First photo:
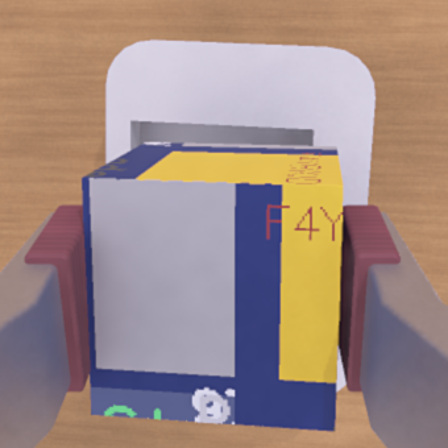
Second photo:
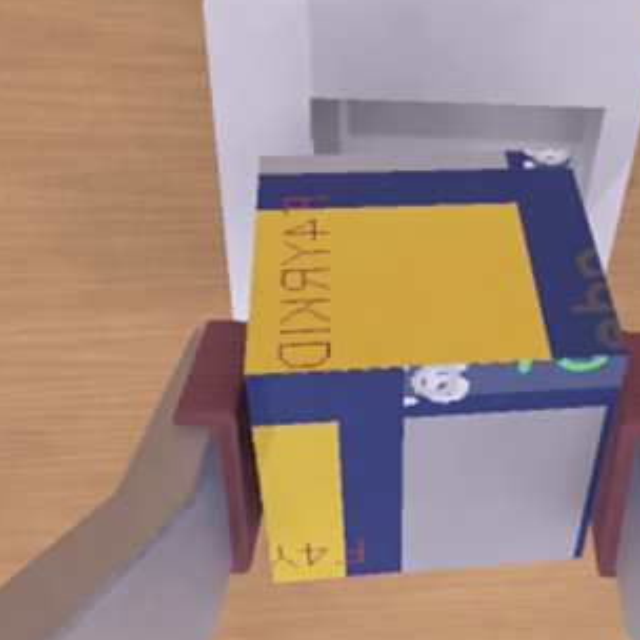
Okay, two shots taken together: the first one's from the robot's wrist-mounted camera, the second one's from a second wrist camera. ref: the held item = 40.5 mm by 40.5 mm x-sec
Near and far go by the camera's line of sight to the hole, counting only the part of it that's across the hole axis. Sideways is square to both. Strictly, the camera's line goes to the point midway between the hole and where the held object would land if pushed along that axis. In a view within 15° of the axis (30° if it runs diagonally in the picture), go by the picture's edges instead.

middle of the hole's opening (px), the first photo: [218, 214]
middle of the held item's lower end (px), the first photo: [239, 237]
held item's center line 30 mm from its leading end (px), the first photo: [217, 289]
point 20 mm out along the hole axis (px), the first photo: [206, 240]
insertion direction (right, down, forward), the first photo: [0.07, -0.18, 0.98]
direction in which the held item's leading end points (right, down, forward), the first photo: [0.11, -0.17, 0.98]
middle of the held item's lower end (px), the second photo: [414, 264]
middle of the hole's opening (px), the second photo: [449, 217]
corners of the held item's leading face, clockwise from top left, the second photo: [259, 155], [566, 149], [537, 352], [281, 365]
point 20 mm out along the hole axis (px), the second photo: [458, 307]
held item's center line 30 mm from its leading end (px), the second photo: [431, 429]
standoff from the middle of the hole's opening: 0.0125 m
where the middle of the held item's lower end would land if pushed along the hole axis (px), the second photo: [411, 210]
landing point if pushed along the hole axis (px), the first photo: [244, 221]

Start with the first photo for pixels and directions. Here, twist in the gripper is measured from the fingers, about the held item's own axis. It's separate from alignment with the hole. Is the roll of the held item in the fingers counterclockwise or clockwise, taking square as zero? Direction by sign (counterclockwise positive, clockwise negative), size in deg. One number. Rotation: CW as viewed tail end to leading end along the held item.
0

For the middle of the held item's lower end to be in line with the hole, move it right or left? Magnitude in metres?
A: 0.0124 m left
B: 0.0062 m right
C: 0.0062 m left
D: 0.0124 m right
C

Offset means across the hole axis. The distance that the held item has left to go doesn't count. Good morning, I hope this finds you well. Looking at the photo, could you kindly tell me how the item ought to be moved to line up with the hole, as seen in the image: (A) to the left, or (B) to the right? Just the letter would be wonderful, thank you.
A

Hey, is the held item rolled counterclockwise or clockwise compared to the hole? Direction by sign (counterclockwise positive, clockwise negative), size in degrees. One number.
2

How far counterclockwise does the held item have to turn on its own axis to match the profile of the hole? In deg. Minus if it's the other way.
-2

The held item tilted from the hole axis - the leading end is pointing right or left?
right

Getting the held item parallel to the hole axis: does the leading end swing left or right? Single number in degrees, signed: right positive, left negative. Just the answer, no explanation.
-2
